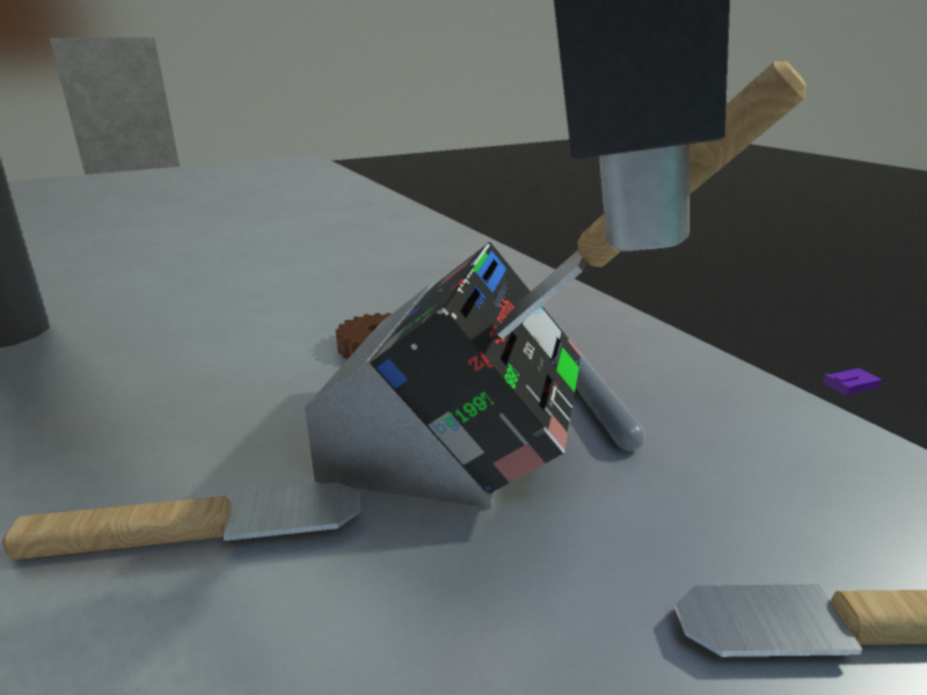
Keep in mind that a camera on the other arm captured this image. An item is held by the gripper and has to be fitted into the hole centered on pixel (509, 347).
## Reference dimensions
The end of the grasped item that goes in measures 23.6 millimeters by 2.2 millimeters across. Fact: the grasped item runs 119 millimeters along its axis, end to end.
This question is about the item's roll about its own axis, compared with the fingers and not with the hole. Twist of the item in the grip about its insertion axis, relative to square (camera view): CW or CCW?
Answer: CW
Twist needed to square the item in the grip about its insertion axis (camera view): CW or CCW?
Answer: CCW
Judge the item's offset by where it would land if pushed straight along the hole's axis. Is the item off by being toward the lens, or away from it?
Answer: Toward the lens, 4.3 mm.
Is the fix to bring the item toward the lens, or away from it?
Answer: Away from the lens, 4.3 mm.
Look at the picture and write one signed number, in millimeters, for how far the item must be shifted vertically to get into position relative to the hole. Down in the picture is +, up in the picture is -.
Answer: +7.3 mm
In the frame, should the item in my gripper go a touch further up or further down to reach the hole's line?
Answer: down
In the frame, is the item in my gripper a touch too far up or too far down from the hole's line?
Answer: up
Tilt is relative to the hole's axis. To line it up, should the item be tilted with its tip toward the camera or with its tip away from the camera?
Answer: Tilt it 11° with its tip toward the camera.
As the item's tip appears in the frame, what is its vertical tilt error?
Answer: Tip tilted down
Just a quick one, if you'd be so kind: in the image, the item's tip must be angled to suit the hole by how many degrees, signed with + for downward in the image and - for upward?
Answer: -5°
